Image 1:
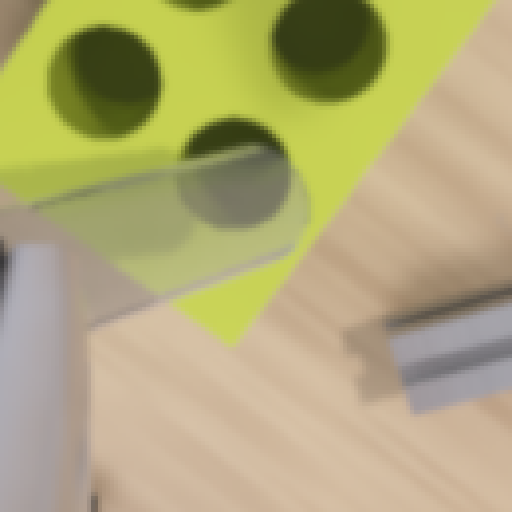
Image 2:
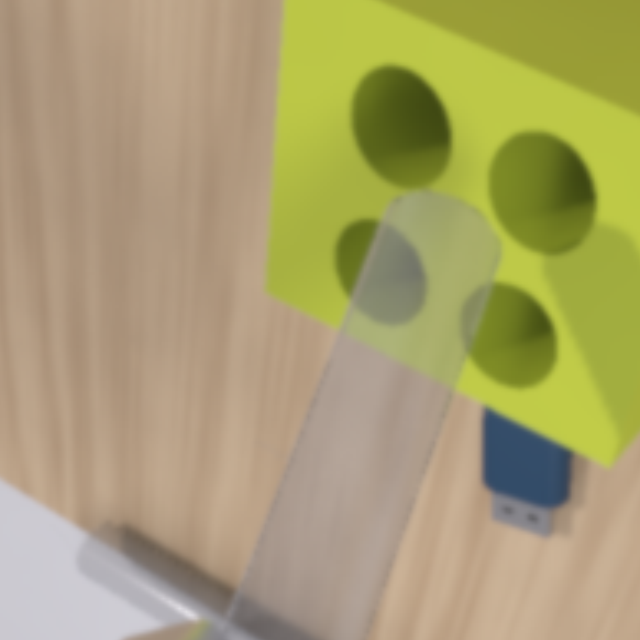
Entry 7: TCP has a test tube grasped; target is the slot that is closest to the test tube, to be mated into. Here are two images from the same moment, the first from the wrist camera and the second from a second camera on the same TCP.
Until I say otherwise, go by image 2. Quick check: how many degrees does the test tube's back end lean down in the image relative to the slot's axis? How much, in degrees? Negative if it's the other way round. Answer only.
+26.1

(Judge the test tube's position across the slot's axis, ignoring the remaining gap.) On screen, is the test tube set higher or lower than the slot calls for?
higher

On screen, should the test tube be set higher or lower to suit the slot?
lower

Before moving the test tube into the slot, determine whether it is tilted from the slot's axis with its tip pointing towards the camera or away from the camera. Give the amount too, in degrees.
11.0 degrees towards

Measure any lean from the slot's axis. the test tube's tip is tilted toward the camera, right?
yes

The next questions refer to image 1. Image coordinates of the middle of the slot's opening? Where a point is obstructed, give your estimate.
[233, 174]

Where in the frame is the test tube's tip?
[259, 203]

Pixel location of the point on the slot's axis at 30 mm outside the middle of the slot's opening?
[230, 214]

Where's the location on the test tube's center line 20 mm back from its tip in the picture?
[186, 227]

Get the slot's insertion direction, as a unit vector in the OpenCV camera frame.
[0.08, -0.20, 0.98]

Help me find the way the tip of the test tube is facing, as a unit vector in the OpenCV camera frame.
[0.54, -0.15, 0.83]

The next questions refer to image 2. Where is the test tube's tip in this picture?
[444, 231]

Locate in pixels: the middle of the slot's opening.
[541, 194]

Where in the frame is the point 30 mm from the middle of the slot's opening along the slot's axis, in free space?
[436, 277]

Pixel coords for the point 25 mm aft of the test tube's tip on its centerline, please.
[386, 389]

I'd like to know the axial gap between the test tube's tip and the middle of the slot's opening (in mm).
24.3

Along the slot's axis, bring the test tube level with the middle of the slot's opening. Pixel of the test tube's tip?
[530, 167]

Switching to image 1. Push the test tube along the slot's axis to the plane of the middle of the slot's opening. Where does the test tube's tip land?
[259, 172]

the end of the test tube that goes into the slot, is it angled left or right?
right

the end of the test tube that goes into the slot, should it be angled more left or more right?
left
